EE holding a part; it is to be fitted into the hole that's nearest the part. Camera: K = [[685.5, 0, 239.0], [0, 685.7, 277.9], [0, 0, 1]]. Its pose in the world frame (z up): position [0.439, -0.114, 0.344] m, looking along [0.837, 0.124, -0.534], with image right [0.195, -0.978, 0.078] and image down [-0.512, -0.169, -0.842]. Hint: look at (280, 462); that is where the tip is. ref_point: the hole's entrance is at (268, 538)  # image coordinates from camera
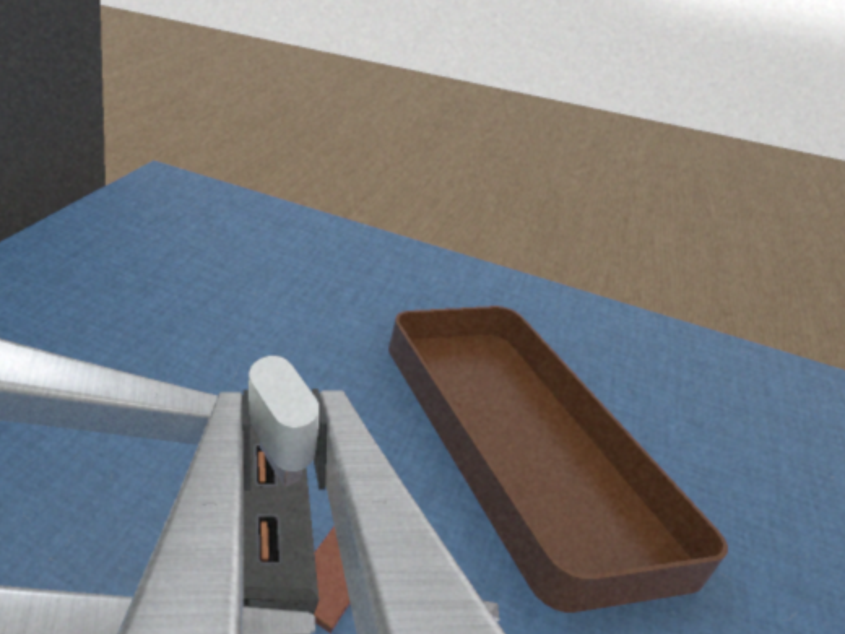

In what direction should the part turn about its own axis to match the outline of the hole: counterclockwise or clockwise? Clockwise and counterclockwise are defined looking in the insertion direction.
Clockwise

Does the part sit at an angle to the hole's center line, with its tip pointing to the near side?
No

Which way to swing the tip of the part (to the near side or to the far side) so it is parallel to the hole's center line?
Near side

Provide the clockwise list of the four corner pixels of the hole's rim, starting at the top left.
(258, 515), (277, 516), (279, 562), (259, 562)

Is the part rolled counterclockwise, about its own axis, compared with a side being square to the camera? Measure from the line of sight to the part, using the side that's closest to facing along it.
Yes

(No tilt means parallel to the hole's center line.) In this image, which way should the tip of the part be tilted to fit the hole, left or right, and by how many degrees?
Left, 5 degrees

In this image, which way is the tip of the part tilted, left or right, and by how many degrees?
Right, 5 degrees

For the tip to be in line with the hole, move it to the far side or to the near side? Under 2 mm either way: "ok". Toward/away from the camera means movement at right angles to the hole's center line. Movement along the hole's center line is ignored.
Near side

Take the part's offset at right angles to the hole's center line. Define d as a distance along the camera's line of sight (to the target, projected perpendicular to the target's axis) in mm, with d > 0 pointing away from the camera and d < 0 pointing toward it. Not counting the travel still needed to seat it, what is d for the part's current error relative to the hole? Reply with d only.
4

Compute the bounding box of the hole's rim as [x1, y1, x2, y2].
[258, 515, 279, 562]

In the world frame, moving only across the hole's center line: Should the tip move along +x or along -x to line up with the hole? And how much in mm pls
-x, 4 mm

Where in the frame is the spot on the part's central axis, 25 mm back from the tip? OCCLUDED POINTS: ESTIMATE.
(282, 402)

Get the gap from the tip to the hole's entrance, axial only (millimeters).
27 mm

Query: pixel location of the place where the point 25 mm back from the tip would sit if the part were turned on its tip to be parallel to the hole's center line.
(295, 392)

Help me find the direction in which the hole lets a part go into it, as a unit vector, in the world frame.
[0.13, 0.04, -0.99]

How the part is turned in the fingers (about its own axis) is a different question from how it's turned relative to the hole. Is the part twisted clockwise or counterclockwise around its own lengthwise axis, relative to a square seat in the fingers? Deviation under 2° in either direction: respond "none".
Counterclockwise

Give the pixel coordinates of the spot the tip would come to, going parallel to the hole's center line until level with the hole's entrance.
(267, 524)
